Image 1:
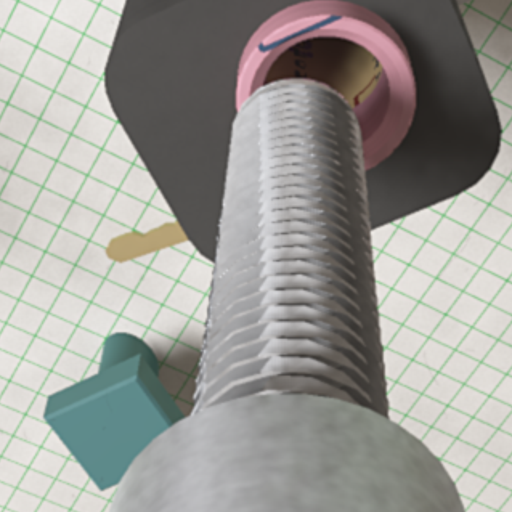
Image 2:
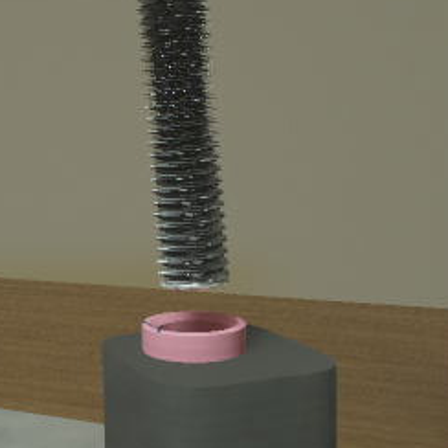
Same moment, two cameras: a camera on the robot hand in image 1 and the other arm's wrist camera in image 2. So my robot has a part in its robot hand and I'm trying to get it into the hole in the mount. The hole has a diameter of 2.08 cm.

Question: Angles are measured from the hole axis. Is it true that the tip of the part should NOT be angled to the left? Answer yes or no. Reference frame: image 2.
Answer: no
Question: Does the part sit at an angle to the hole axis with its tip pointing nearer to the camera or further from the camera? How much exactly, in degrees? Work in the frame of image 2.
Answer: further, 1°
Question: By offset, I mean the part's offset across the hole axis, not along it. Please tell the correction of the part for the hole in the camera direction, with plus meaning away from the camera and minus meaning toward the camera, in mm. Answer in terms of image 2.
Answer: +4.9 mm
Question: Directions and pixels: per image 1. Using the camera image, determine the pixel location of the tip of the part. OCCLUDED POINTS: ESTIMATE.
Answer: (297, 136)
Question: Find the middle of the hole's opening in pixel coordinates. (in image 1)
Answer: (326, 101)
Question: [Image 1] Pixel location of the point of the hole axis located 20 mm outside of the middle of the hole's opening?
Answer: (331, 156)
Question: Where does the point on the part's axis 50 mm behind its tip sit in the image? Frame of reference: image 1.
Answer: (293, 300)
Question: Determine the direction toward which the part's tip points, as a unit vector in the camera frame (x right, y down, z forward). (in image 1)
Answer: [0.00, -0.41, 0.91]
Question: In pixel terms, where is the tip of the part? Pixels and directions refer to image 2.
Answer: (194, 282)
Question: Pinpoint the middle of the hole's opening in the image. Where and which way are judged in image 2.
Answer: (193, 322)
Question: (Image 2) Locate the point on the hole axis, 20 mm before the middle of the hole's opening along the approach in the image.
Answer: (192, 251)
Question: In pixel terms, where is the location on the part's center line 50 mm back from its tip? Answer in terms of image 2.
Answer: (180, 99)
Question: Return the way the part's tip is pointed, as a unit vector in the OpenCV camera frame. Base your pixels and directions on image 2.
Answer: [0.09, 0.99, 0.12]
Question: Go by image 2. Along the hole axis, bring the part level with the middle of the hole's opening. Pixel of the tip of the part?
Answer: (195, 326)
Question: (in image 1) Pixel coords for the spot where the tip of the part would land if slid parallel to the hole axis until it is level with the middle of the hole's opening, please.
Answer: (296, 104)
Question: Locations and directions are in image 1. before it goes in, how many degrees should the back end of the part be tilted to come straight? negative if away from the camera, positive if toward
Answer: -3°
